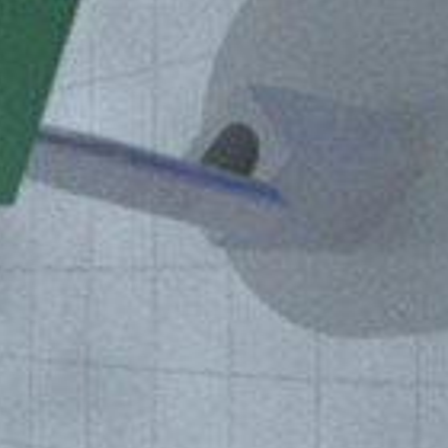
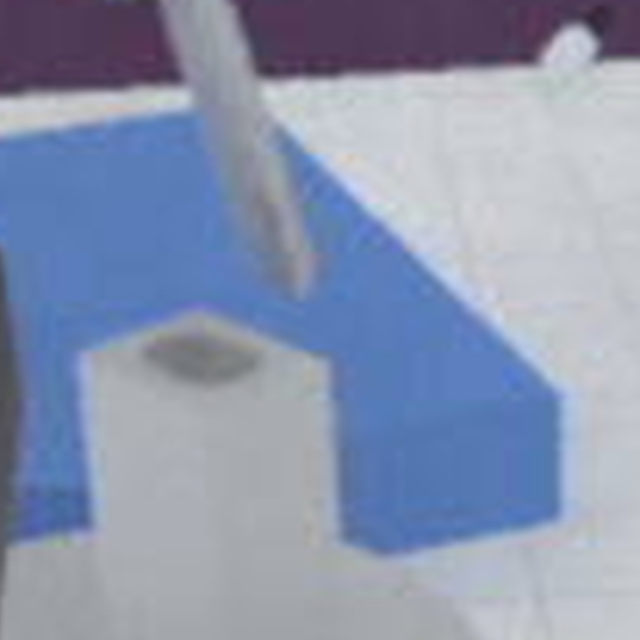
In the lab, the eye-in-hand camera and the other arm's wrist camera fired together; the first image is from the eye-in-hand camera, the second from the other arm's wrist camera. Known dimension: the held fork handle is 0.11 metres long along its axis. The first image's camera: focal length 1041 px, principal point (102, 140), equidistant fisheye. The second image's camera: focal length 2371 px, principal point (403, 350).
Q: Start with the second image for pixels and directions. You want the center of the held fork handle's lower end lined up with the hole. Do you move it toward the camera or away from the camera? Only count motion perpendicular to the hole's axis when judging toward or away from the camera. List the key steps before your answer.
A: The second image: leading end at (286, 286), hole at (200, 358)
The first image: leading end at (278, 216), hole at (226, 164)
Let g be the gap along the axis, d the offset away from the second image's camera, and s the offset to the right in the second image
s ≈ 10.8 mm
In the second image it looks 7.8 mm out along the axis: 0.92 g + 0.39 d - 0.01 s = 7.8
In the first image it looks -9.7 mm out along the axis: 0.68 g - 0.71 d - 0.16 s = -9.7
Solving: g = 2.7 mm, d = 13.8 mm
Answer: Toward
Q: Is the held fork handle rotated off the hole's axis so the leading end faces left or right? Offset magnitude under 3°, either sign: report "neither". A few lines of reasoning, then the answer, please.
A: Leading end at (286, 286)
30 mm back along its center line: (222, 84)
If it were straight, that would be at (270, 49)
The difference has a component of 51.1 px left
At about 8.73 px/mm, that's 51.1 / 8.73 = 5.9 mm
Its tail end leans asin(5.9 / 30) = 11° that way, so its leading end points right
Answer: Right
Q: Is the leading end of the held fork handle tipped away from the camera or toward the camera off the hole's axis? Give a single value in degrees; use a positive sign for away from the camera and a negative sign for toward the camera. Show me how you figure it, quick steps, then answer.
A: If it were straight, the held fork handle would be seen about 69° from end-on
It's seen about 54° from end-on
Its tail end leans 69 - 54 = 15° toward the camera, so its leading end points away from the camera
Answer: 15
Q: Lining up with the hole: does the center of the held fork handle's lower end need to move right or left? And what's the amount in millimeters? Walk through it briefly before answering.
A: Leading end at (286, 286), hole at (200, 358)
Gap along the axis ≈ 2.7 mm
Pushed straight in, it lands at (288, 307)
Its miss has a component of 90.9 px right
Scale that way ≈ 8.44 px/mm
Offset = 90.9 / 8.44 = 10.8 mm
Answer: 10.8 mm left
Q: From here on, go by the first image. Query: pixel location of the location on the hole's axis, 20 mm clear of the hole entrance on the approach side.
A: (143, 153)
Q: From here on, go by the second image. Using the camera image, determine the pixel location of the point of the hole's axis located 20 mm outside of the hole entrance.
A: (186, 196)
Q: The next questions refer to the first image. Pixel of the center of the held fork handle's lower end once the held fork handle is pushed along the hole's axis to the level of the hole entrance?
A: (289, 217)
